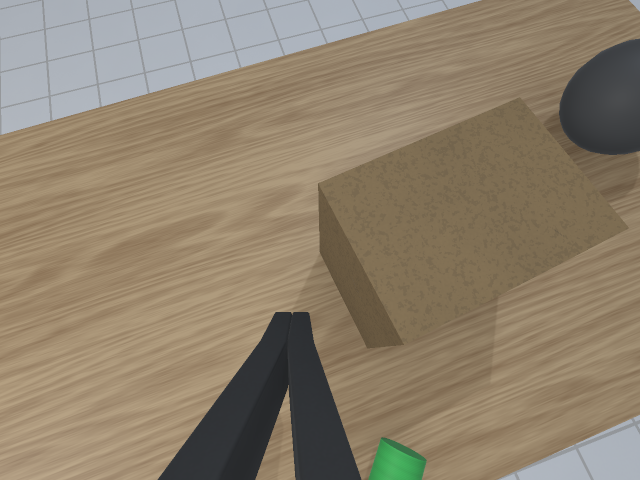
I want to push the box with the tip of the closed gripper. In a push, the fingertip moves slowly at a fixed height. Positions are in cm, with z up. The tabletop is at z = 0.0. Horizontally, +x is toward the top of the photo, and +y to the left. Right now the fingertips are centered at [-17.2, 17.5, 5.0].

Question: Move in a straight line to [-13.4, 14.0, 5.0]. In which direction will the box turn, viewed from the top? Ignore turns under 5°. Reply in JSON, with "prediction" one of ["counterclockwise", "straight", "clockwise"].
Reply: {"prediction": "clockwise"}

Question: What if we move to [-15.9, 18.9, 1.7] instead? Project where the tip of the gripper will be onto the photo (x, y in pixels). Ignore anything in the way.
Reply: [267, 307]
